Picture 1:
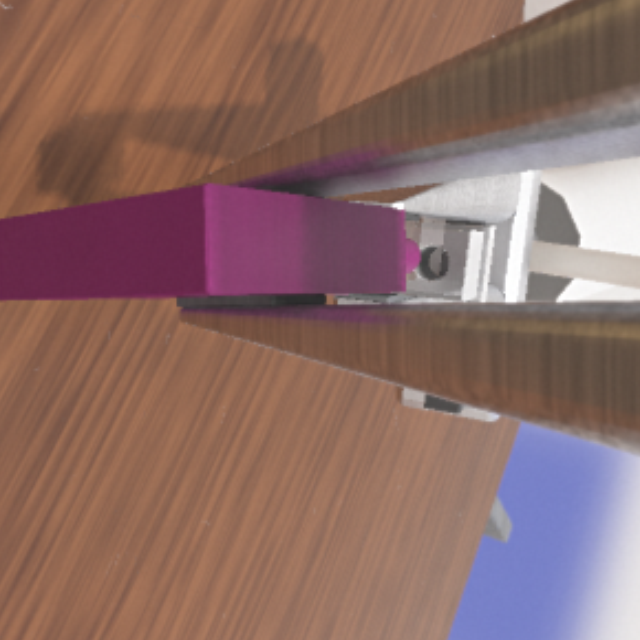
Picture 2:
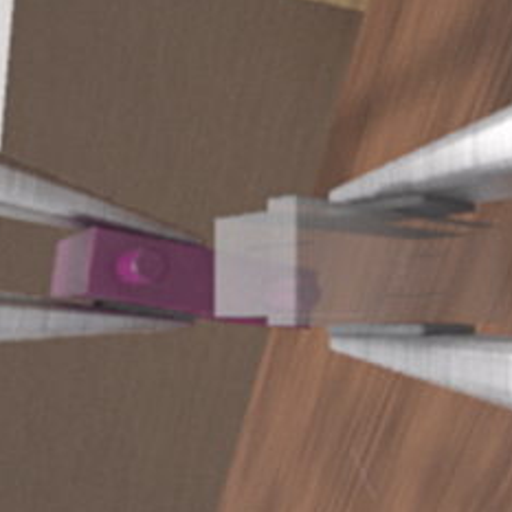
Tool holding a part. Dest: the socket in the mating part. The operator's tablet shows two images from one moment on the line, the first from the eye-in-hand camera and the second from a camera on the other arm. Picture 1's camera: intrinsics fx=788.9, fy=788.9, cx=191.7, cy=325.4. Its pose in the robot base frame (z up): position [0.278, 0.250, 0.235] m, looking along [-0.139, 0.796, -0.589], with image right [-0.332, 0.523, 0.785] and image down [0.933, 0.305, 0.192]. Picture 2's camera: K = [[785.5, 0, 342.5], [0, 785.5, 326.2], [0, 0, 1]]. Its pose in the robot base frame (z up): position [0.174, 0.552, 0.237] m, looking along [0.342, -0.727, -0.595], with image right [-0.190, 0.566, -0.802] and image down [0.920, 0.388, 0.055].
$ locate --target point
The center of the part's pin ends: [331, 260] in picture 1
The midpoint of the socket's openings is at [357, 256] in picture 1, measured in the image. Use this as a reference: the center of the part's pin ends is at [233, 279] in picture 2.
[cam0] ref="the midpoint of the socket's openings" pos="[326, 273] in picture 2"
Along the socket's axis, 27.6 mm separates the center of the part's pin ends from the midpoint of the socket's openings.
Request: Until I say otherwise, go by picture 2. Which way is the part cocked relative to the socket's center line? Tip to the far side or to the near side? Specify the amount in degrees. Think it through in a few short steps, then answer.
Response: Tip at [233, 279]
50 mm back along its center line: [170, 284]
If it were straight, that would be at [122, 286]
The difference has a component of 44.3 px to the far side
At about 3.21 px/mm, that's 44.3 / 3.21 = 13.8 mm
Its tail end leans asin(13.8 / 50) = 16° that way, so its tip points to the near side
=> near side, 16°
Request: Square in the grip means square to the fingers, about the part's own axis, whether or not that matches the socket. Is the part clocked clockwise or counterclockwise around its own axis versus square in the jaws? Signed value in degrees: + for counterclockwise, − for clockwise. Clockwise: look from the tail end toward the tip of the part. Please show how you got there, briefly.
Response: Across its tip, its midline runs from [230, 296] to [235, 263]
Square in the fingers, that would run from [230, 296] to [235, 263]
So it's rolled about 0°
=> 0
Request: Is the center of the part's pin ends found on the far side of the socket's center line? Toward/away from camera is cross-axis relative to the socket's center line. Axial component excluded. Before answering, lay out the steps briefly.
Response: Picture 2: tip at [233, 279], socket at [326, 273]
Picture 1: tip at [331, 260], socket at [357, 256]
Let g be the gap along the axis, d the offset away from picture 2's camera, and s the offset downward in picture 2
s ≈ 0.1 mm
In picture 2 it looks 21.1 mm out along the axis: 0.68 g - 0.73 d = 21.1
In picture 1 it looks 5.8 mm out along the axis: 0.31 g + 0.93 d + 0.21 s = 5.8
Solving: g = 27.8 mm, d = -3.0 mm
=> no
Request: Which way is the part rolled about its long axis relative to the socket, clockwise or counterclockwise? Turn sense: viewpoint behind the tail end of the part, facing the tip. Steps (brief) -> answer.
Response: Across its tip, its midline runs from [230, 296] to [235, 263]
Matched to the socket, that would run from [233, 296] to [233, 263]
So it's rolled about 8° counterclockwise
=> counterclockwise
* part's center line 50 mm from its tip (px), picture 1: [168, 254]
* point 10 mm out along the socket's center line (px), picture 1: [344, 256]
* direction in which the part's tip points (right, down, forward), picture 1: [0.72, -0.03, 0.70]
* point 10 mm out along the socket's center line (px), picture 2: [294, 275]
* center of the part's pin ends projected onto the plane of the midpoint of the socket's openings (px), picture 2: [315, 274]
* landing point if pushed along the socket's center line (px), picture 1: [368, 258]
